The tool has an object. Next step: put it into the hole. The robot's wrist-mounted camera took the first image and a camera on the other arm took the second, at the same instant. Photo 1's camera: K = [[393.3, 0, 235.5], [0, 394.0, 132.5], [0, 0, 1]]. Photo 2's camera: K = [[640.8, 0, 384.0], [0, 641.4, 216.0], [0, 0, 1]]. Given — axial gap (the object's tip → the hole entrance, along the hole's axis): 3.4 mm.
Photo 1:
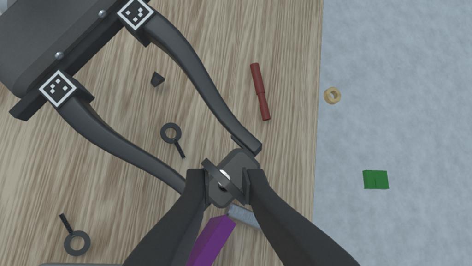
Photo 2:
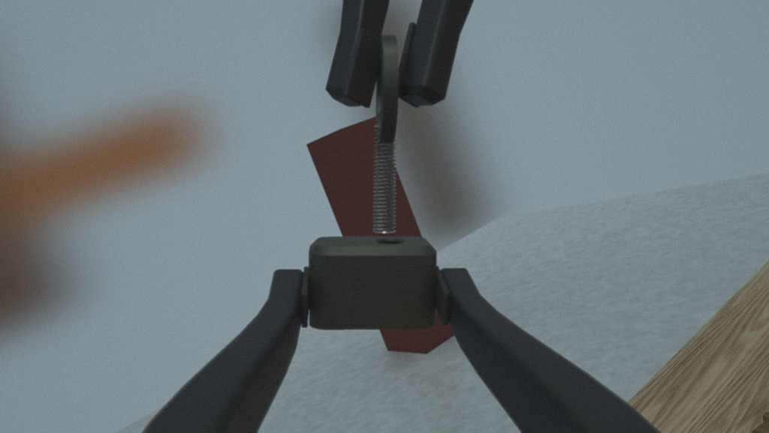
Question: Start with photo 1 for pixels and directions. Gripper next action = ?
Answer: Shift the object 3 mm right and 5 mm toward the bottom of the picture. Then push it straight in.
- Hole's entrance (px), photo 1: (225,185)
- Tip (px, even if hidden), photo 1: (220,175)
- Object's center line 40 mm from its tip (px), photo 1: (225,182)
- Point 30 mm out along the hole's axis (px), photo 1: (229,191)
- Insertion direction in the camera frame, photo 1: [-0.09, 0.04, 1.00]
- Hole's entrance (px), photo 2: (390,241)
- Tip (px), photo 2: (384,232)
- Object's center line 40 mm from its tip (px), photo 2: (386,72)
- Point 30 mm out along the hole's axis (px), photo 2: (392,126)
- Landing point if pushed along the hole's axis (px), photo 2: (384,245)
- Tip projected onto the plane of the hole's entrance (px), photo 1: (220,175)
